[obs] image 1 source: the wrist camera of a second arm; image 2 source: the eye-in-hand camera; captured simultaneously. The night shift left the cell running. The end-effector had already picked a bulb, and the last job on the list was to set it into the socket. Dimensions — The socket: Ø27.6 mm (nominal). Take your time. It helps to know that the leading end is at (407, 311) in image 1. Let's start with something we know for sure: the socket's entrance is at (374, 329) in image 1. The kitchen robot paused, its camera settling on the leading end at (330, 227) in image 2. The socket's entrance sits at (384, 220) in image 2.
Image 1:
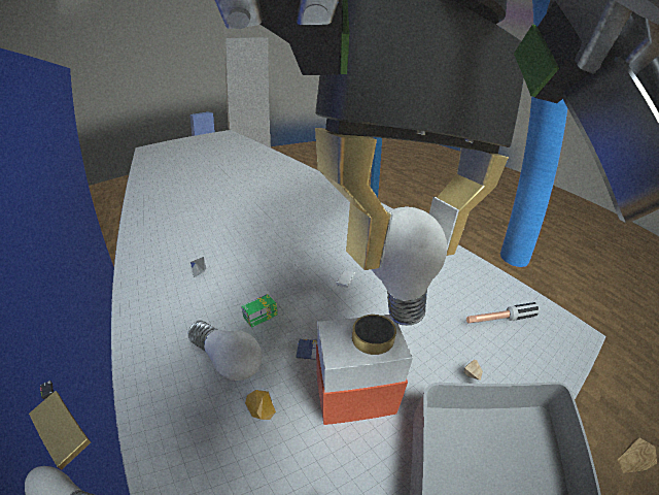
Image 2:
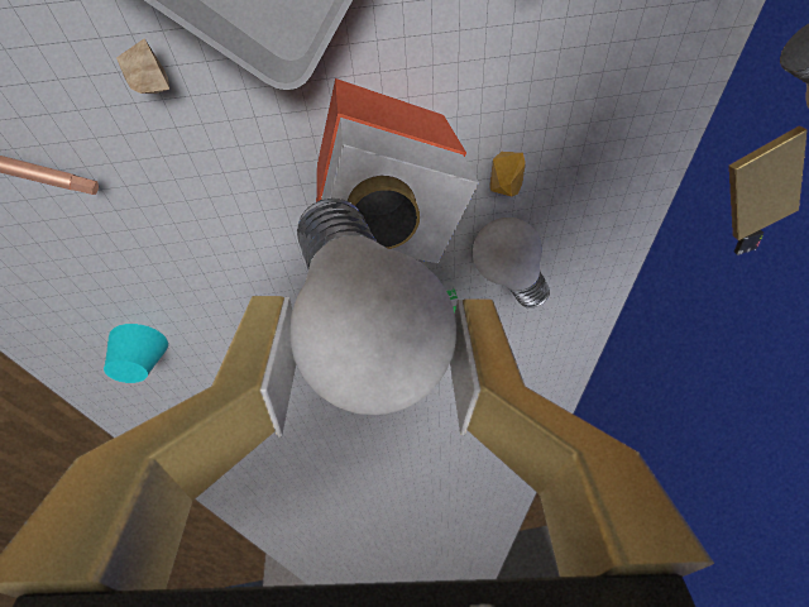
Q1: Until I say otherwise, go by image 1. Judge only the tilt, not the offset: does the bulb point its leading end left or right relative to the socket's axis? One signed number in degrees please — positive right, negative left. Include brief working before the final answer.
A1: Leading end at (407, 311)
50 mm back along its center line: (406, 255)
If it were straight, that would be at (419, 248)
The difference has a component of 12.6 px left
At about 1.7 px/mm, that's 12.6 / 1.7 = 7.4 mm
Its back end leans asin(7.4 / 50) = 9° that way, so its leading end points right
Final answer: 9
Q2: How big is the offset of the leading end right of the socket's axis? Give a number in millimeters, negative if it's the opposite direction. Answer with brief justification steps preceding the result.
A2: Leading end at (407, 311), socket at (374, 329)
Gap along the axis ≈ 11.5 mm
Pushed straight in, it lands at (404, 323)
Its miss has a component of 28.3 px right
Scale that way ≈ 1.43 px/mm
Offset = 28.3 / 1.43 = 19.8 mm
Final answer: 19.8
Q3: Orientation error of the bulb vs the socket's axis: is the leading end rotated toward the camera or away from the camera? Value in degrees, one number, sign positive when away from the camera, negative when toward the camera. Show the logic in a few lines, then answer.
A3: If it were straight, the bulb would be seen about 49° from end-on
It's seen about 40° from end-on
Its back end leans 49 - 40 = 9° toward the camera, so its leading end points away from the camera
Final answer: 9
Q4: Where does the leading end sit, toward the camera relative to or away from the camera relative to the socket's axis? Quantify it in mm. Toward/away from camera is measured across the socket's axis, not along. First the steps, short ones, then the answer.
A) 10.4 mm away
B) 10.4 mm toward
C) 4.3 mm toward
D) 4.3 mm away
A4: Image 1: leading end at (407, 311), socket at (374, 329)
Image 2: leading end at (330, 227), socket at (384, 220)
Let g be the gap along the axis, d the offset away from image 1's camera, and s the offset to the right in image 1
s ≈ 19.7 mm
In image 1 it looks 14.4 mm out along the axis: 0.7 g + 0.71 d - 0.05 s = 14.4
In image 2 it looks -20.3 mm across the axis (right is positive): -0.78 d - 0.62 s = -20.3
Solving: g = 11.5 mm, d = 10.4 mm
Final answer: A
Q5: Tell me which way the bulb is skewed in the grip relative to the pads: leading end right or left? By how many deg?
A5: 18 degrees right
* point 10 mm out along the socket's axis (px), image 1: (376, 318)
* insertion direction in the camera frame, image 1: [-0.02, 0.87, 0.49]
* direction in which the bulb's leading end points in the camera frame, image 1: [0.17, 0.80, 0.57]
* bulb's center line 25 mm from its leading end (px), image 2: (347, 267)
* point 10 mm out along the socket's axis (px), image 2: (386, 234)
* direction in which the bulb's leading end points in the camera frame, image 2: [-0.35, -0.66, 0.67]
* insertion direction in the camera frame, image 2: [-0.15, -0.70, 0.70]
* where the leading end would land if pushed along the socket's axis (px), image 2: (330, 211)
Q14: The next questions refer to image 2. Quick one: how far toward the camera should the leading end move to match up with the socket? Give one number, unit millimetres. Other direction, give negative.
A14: -6.7
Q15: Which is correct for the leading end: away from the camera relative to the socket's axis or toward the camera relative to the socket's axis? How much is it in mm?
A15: 6.7 mm toward
